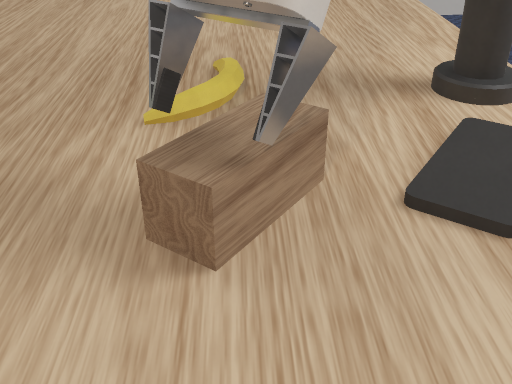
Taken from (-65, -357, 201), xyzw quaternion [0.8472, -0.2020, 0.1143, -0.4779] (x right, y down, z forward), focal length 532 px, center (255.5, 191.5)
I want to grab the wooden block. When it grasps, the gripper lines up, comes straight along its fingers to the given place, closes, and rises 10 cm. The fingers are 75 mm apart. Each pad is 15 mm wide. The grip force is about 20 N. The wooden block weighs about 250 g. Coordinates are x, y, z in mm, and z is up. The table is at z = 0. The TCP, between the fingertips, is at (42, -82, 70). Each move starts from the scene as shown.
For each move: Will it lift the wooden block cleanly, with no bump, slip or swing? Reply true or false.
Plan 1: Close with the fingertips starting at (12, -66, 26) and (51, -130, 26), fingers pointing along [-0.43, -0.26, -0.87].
true
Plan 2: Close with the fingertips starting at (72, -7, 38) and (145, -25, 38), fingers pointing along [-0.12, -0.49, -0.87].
false
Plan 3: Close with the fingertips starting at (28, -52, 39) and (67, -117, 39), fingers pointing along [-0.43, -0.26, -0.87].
true
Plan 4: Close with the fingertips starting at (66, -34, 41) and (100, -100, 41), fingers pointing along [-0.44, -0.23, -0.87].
true
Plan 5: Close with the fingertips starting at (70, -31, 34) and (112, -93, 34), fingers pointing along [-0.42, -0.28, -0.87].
true
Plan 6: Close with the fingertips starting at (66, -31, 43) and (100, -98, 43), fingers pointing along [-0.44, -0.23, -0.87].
true
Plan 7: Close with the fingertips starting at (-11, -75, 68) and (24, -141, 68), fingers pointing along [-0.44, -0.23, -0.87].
false
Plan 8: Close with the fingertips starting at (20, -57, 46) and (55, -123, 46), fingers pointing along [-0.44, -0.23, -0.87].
true
